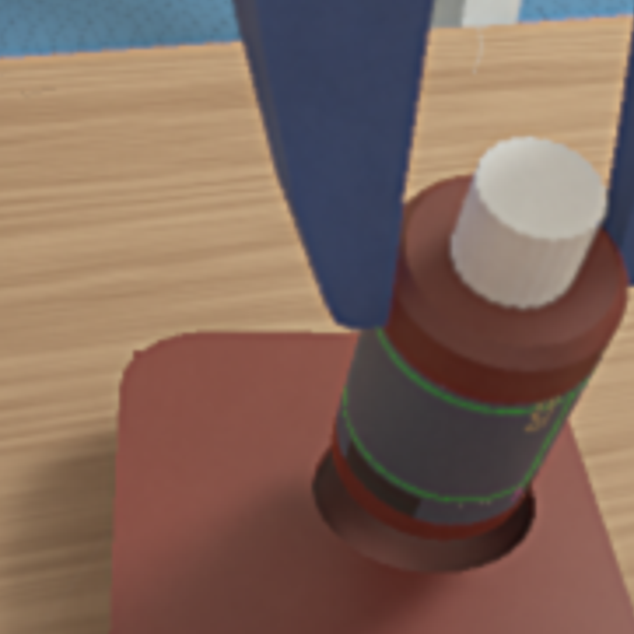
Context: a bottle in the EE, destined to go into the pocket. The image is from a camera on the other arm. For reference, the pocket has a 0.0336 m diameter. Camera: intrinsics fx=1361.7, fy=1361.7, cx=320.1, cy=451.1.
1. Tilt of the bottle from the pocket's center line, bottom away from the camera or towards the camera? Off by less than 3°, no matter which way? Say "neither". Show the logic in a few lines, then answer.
If it were straight, the bottle would be seen about 49° from end-on
It's seen about 33° from end-on
Its tail end leans 49 - 33 = 16° towards the camera, so its bottom points away from the camera
So: away
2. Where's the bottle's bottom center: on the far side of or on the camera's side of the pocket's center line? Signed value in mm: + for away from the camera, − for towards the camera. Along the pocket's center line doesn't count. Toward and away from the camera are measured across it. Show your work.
Bottom at (429, 456), pocket at (424, 491)
Gap along the axis ≈ 7.2 mm
Pushed straight in, it lands at (423, 492)
Its miss has a component of 1.1 px towards the camera
Scale that way ≈ 4.51 px/mm
Offset = 1.1 / 4.51 = 0.2 mm
So: -0.2
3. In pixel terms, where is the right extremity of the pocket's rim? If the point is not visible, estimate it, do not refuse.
(535, 511)
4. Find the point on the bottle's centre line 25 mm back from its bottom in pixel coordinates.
(470, 358)
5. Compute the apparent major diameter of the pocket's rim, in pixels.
225 px
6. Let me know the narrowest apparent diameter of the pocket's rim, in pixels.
151 px
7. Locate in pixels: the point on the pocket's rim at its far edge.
(436, 421)
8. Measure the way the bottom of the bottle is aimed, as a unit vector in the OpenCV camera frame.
[-0.14, 0.51, 0.85]
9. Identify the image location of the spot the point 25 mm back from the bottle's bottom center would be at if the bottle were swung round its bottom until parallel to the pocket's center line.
(454, 316)
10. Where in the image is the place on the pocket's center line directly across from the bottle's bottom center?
(430, 455)
